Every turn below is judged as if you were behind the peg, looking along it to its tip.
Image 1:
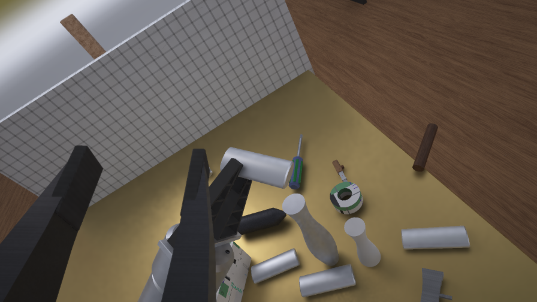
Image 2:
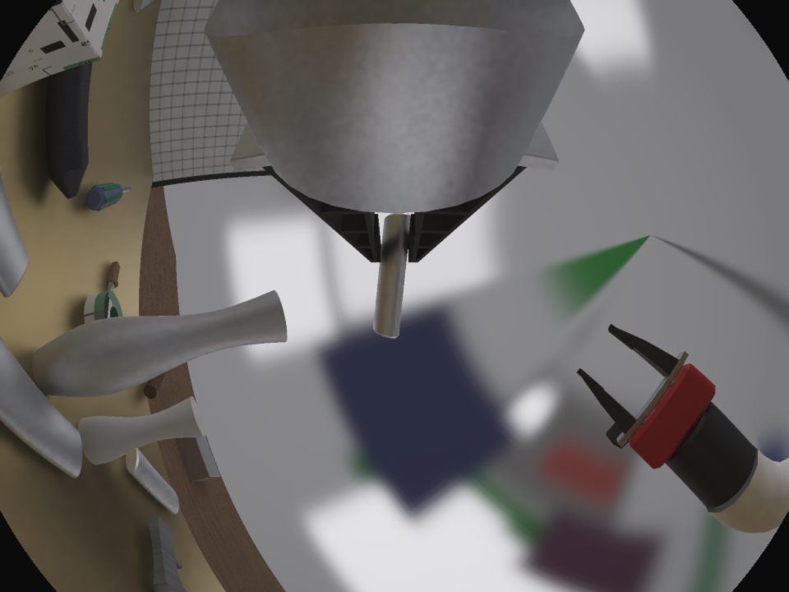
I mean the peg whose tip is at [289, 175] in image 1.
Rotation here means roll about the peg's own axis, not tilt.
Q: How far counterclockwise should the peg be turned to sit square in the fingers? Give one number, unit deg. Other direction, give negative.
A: -23
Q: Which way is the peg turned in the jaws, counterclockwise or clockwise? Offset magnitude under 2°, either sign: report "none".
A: counterclockwise
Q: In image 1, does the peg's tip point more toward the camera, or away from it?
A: toward
